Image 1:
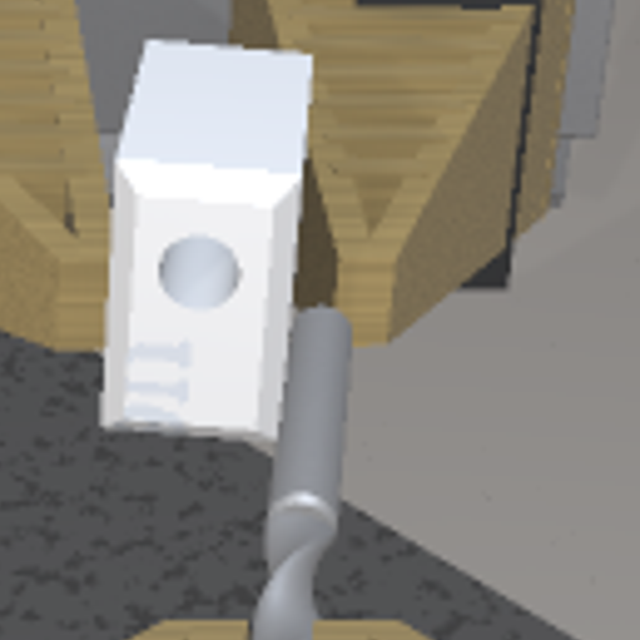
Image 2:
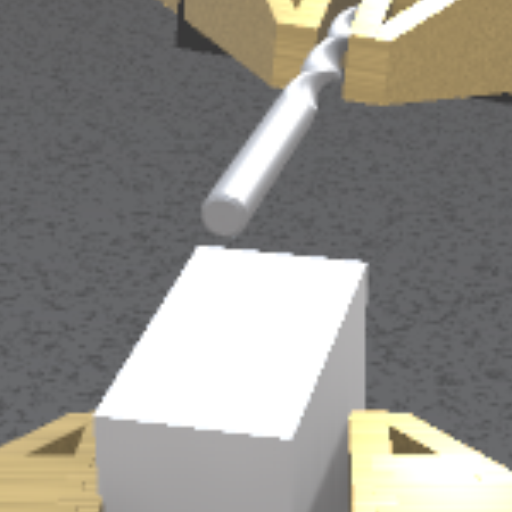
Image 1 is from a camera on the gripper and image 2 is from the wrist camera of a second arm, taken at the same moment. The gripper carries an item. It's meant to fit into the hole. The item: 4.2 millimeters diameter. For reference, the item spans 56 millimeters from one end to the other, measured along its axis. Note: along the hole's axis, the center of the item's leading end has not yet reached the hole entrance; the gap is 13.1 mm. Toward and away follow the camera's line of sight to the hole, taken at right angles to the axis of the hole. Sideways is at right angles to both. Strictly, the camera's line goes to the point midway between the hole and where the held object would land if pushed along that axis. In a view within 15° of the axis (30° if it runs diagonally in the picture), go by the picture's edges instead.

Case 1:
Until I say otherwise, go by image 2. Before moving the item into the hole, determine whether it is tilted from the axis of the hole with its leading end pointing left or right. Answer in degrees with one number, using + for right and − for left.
-1

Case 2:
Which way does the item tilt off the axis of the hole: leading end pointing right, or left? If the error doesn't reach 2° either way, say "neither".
neither

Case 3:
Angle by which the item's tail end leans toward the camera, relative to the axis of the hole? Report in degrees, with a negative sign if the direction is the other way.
0

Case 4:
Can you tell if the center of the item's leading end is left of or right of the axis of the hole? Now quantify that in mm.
Left, 9.2 mm

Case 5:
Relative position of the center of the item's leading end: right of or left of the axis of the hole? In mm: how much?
Left, 9.2 mm

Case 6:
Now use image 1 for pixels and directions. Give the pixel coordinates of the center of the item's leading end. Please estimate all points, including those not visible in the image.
(322, 331)

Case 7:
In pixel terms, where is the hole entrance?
(199, 272)

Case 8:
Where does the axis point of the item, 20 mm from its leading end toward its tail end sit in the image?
(306, 481)

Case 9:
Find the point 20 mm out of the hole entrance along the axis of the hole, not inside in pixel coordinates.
(177, 402)

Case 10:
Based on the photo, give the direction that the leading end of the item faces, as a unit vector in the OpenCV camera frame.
[0.02, -0.43, 0.90]

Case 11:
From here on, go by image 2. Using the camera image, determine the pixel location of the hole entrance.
(288, 328)

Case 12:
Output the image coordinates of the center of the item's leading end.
(222, 217)

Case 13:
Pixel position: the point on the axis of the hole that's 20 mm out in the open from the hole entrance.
(340, 220)

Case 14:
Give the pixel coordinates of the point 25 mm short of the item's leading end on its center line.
(293, 112)

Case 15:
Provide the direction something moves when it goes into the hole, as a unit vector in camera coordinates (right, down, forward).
[-0.22, 0.40, -0.89]

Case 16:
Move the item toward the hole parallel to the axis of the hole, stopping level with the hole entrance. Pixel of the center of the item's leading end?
(179, 287)

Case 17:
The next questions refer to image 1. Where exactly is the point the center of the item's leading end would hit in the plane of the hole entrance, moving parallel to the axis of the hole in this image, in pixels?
(327, 250)
